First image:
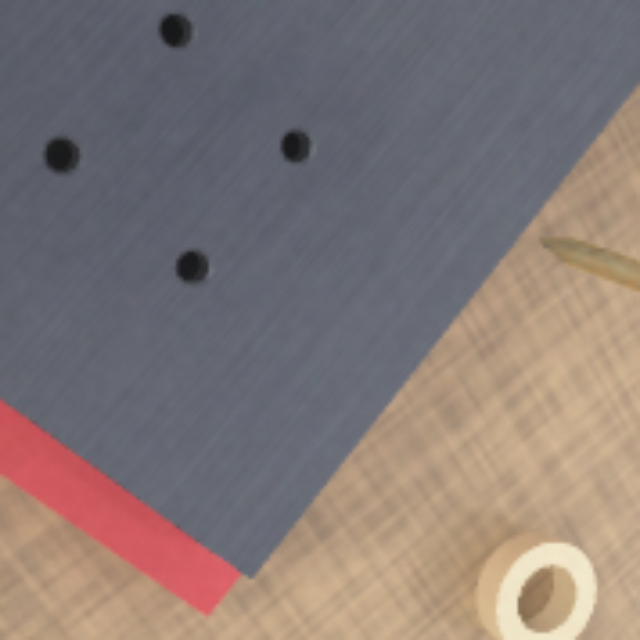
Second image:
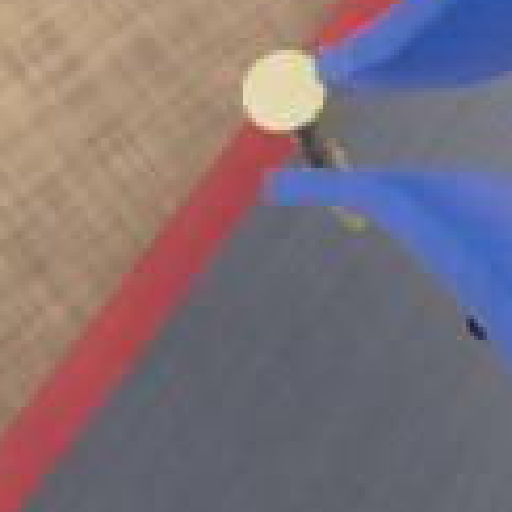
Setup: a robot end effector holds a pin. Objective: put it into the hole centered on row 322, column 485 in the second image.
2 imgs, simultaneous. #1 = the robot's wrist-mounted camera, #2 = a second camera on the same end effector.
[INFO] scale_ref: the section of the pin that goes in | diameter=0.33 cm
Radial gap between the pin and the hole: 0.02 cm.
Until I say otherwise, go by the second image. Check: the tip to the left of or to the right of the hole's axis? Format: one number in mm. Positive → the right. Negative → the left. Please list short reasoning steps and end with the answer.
Tip at (363, 228), hole at (485, 322)
Gap along the axis ≈ 26.8 mm
Pushed straight in, it lands at (327, 255)
Its miss has a component of 157.0 px to the left
Scale that way ≈ 8.02 px/mm
Offset = 157.0 / 8.02 = 19.6 mm
Answer: -19.6
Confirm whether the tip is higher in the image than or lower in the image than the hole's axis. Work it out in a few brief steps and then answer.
Tip at (363, 228), hole at (485, 322)
Gap along the axis ≈ 26.8 mm
Pushed straight in, it lands at (327, 255)
Its miss has a component of 64.8 px toward the top of the picture
Scale that way ≈ 8.14 px/mm
Offset = 64.8 / 8.14 = 8.0 mm
Answer: higher
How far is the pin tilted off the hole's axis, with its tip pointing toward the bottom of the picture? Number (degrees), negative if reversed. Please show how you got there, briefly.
Tip at (363, 228)
30 mm back along its center line: (308, 132)
If it were straight, that would be at (418, 187)
The difference has a component of 56.0 px toward the top of the picture
At about 10.84 px/mm, that's 56.0 / 10.84 = 5.2 mm
Its tail end leans asin(5.2 / 30) = 10° that way, so its tip points toward the bottom of the picture
Answer: 10
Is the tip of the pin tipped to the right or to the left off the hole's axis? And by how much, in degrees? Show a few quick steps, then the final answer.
Tip at (363, 228)
30 mm back along its center line: (308, 132)
If it were straight, that would be at (418, 187)
The difference has a component of 105.9 px to the left
At about 10.85 px/mm, that's 105.9 / 10.85 = 9.8 mm
Its tail end leans asin(9.8 / 30) = 19° that way, so its tip points to the right
Answer: 19° right
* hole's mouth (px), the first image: (298, 146)
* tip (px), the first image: (540, 240)
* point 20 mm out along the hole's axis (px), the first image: (369, 153)
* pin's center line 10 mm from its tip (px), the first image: (605, 263)
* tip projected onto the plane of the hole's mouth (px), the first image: (433, 222)
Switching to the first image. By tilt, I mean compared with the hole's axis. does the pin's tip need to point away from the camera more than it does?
yes
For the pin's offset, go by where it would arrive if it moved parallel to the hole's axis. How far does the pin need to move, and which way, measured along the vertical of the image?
7.4 mm toward the top
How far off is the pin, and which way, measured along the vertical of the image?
7.4 mm toward the bottom
